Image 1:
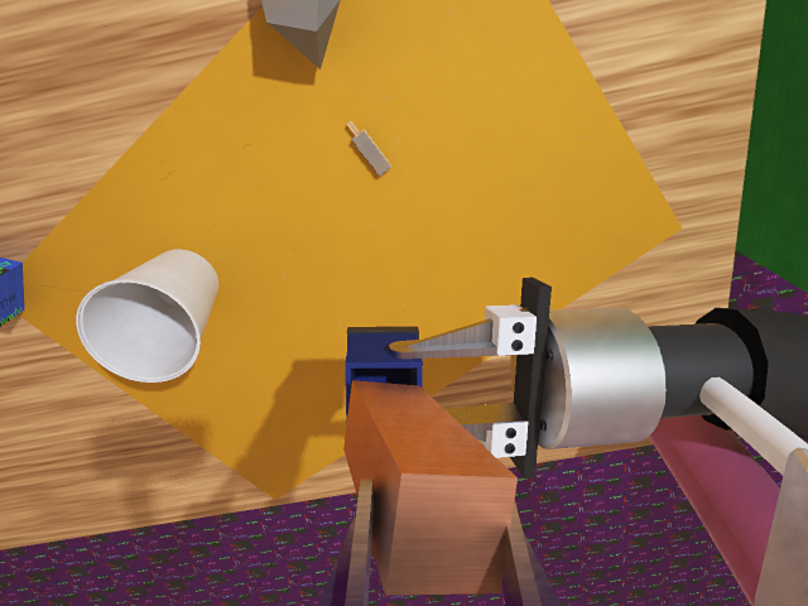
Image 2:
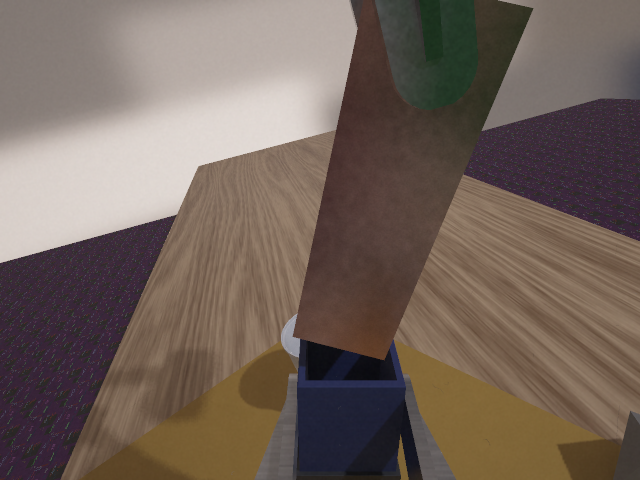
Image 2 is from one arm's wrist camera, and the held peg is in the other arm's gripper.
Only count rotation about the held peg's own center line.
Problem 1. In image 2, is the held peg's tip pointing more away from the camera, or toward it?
Away
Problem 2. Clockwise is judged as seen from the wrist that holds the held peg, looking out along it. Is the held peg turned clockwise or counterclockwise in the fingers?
Clockwise
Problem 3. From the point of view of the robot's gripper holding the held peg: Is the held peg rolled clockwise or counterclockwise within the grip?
Clockwise
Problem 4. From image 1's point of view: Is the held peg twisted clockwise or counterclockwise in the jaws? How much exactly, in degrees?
Clockwise, 7°
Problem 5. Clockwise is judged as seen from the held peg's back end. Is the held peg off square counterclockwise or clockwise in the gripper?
Clockwise
